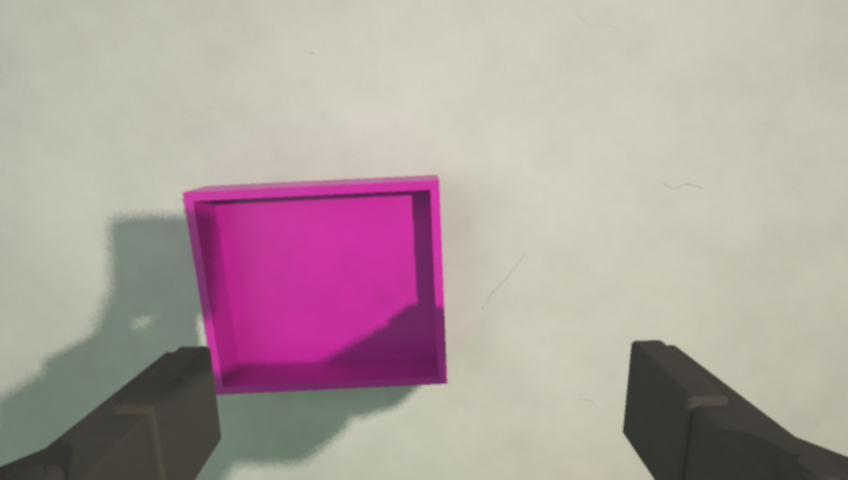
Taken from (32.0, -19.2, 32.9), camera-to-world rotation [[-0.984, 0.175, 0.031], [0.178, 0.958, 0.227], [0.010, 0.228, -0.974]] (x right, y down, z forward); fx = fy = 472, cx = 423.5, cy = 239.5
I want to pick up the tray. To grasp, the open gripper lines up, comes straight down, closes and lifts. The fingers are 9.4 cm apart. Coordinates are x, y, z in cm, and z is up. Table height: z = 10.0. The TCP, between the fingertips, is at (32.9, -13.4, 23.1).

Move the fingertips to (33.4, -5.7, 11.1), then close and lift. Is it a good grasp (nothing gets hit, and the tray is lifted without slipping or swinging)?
No

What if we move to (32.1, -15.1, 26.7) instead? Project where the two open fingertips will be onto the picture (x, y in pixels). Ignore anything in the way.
(136, 420) and (776, 410)

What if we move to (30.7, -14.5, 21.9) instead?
(311, 315) and (688, 310)

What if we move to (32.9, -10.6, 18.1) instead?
(300, 387) and (570, 383)

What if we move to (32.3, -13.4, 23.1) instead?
(243, 389) and (653, 383)
